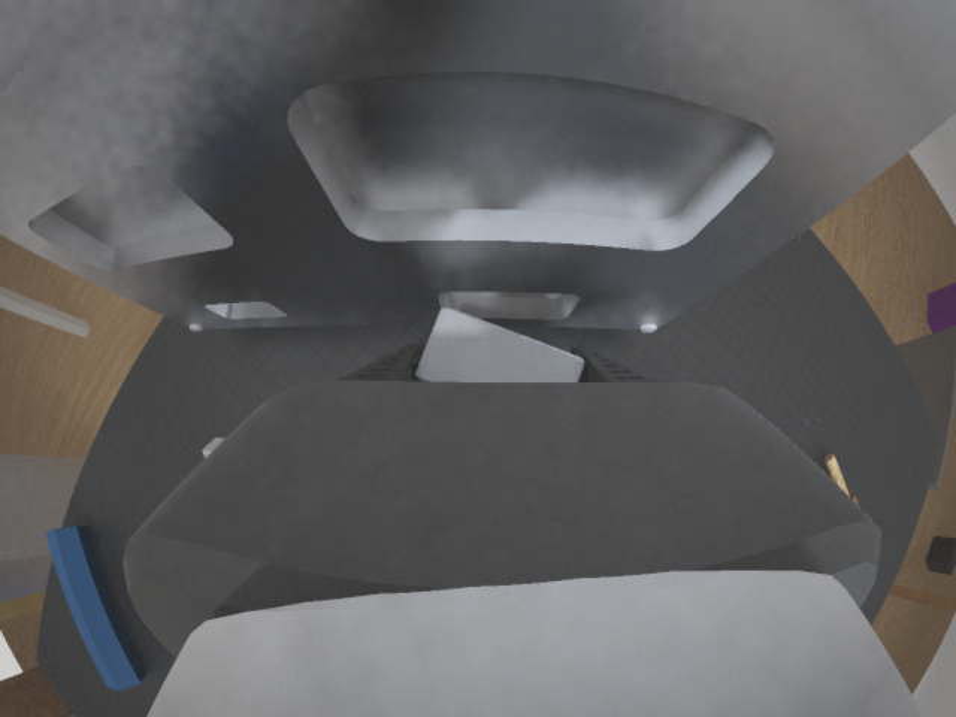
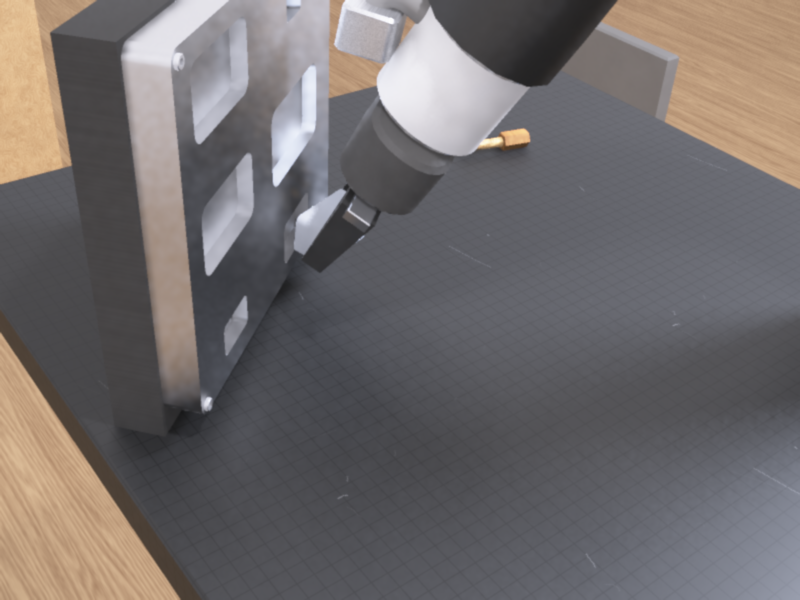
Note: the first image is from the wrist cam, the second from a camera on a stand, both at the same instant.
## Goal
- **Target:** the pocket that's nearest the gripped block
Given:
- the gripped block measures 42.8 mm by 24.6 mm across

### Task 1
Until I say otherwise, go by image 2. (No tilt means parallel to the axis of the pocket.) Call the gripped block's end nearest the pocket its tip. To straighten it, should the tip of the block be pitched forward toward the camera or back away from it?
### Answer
The tip should be pitched forward toward the camera.

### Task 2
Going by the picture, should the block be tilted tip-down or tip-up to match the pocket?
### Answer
tip-down

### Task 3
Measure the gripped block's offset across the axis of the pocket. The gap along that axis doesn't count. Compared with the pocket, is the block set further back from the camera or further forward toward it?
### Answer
Further forward

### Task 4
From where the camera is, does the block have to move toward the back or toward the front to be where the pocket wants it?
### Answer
back

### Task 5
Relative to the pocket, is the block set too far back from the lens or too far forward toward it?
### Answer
Too far forward toward the lens, 3.9 mm.

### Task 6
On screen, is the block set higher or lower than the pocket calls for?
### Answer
higher

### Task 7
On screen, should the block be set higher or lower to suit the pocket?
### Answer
lower
